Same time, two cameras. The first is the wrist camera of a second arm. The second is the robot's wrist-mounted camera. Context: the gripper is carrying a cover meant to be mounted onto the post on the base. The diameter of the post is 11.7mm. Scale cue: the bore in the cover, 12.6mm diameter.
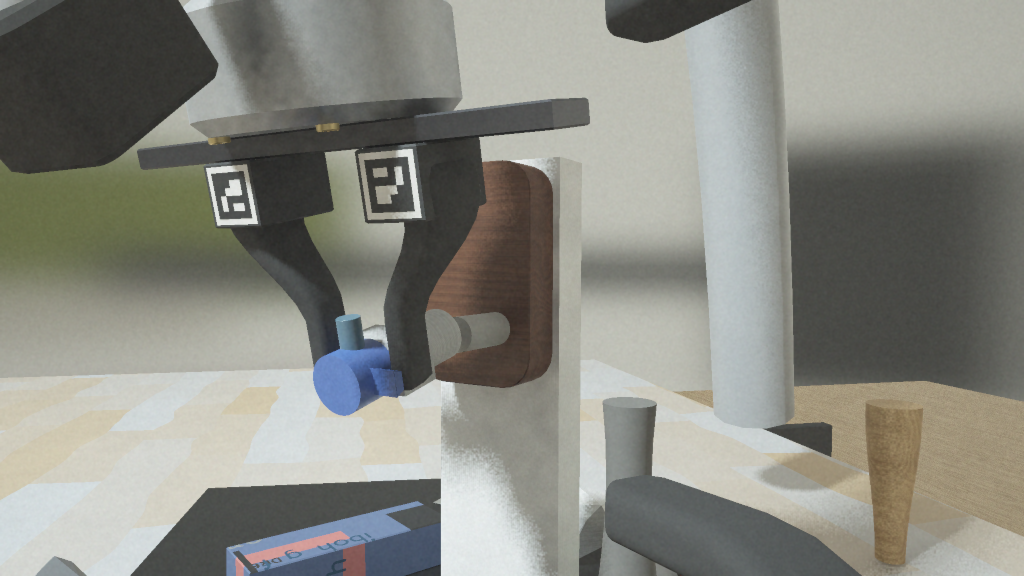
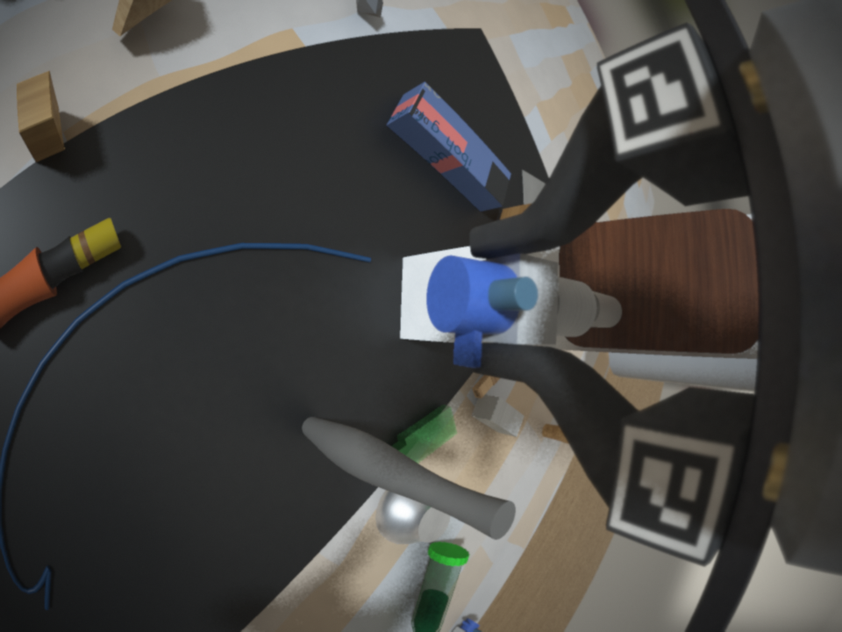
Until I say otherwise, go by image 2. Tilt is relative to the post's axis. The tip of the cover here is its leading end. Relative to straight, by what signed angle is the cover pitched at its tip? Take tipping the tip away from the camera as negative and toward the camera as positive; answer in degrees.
+12.3°

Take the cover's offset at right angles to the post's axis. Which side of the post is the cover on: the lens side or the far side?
the lens side

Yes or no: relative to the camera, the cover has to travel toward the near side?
No

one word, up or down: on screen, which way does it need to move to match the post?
up
